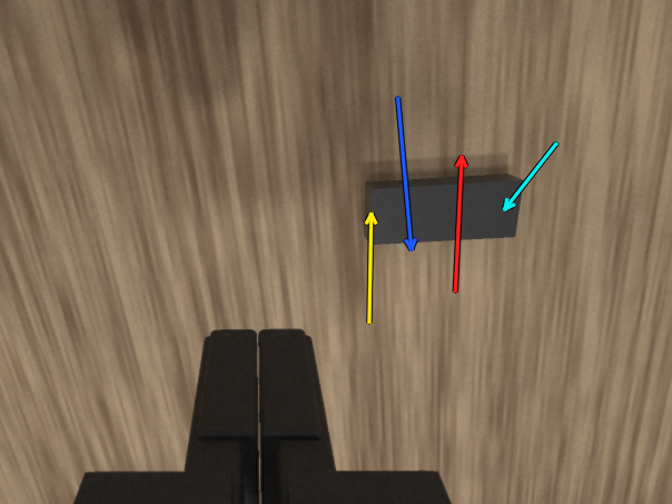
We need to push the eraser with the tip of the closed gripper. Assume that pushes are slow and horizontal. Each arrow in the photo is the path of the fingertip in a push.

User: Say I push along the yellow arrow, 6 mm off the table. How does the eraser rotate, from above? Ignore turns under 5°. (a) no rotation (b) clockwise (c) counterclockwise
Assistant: b
